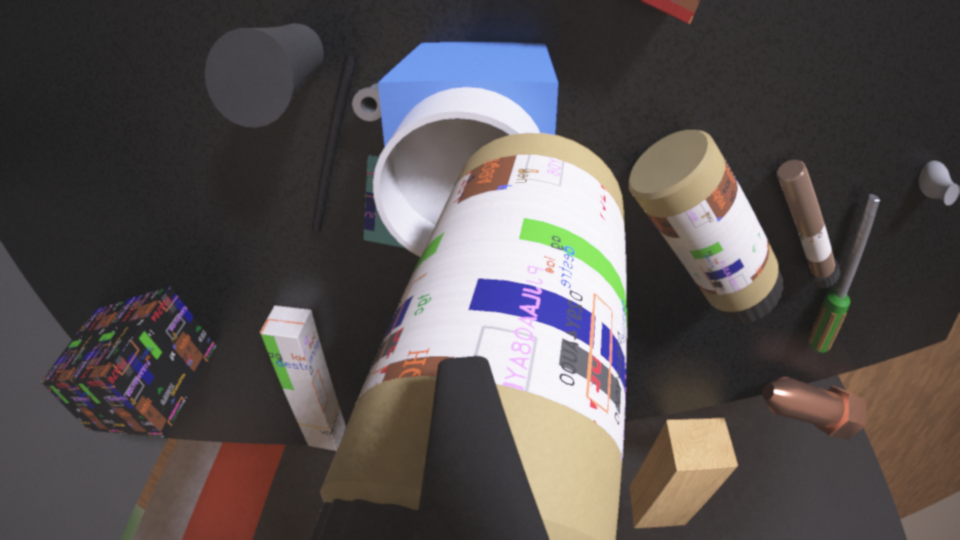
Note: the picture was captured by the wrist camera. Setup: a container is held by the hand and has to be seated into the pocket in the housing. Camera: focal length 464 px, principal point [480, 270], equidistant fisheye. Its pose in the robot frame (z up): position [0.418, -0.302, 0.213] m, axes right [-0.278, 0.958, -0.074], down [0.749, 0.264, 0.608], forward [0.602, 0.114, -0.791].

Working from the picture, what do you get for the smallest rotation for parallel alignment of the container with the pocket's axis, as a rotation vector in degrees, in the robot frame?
[-6, -8, 0]
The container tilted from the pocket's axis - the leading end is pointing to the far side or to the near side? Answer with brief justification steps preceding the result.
Leading end at [538, 205]
50 mm back along its center line: [507, 352]
If it were straight, that would be at [545, 337]
The difference has a component of 20.3 px to the far side
At about 3.6 px/mm, that's 20.3 / 3.6 = 5.6 mm
Its back end leans asin(5.6 / 50) = 6° that way, so its leading end points to the near side
Answer: near side
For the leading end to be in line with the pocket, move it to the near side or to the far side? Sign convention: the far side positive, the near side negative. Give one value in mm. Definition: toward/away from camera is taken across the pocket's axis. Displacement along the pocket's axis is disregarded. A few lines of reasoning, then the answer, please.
Leading end at [538, 205], pocket at [460, 196]
Gap along the axis ≈ 4.9 mm
Pushed straight in, it lands at [537, 196]
Its miss has a component of 6.8 px to the near side
Scale that way ≈ 3.09 px/mm
Offset = 6.8 / 3.09 = 2.2 mm
Answer: 2.2
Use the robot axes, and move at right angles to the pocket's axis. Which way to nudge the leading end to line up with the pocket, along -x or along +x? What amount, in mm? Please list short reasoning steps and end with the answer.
Move right ≈ -21.9 mm, along [-0.23, 0.97, 0.00]
Move to the far side ≈ 2.2 mm, along [0.97, 0.23, 0.00]
x: -21.9 × -0.23 + 2.2 × 0.97 = 7.2 mm
Answer: 7.2 mm +x
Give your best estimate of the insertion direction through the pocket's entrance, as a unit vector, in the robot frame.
[0.00, 0.00, -1.00]
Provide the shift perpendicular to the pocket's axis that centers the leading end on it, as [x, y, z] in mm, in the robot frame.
[7.2, -20.8, 0.0]
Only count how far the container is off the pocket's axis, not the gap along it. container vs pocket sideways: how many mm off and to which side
21.9 mm, right
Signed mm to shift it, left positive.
21.9 mm
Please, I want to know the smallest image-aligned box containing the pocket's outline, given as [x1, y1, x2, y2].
[379, 118, 543, 263]
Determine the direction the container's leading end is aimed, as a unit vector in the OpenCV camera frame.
[0.21, -0.68, 0.71]
